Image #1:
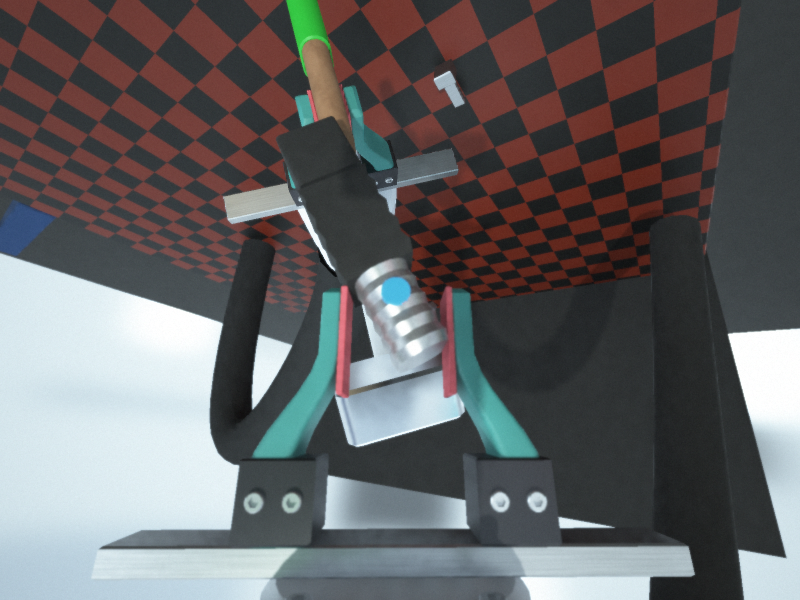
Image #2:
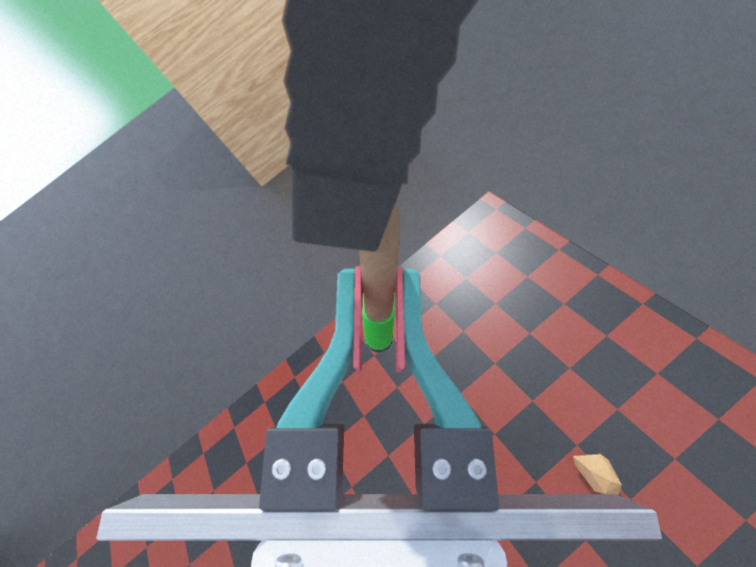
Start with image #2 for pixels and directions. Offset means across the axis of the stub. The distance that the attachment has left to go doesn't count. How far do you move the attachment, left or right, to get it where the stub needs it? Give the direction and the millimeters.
9 mm right

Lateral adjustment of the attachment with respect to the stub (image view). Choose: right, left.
Right

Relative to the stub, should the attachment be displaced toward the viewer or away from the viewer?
Toward the viewer

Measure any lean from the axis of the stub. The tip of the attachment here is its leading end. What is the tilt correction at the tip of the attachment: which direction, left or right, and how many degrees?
Right, 12.3°

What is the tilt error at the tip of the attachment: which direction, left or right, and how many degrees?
Left, 12.3°

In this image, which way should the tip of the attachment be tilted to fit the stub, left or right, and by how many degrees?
Right, 12.3 degrees
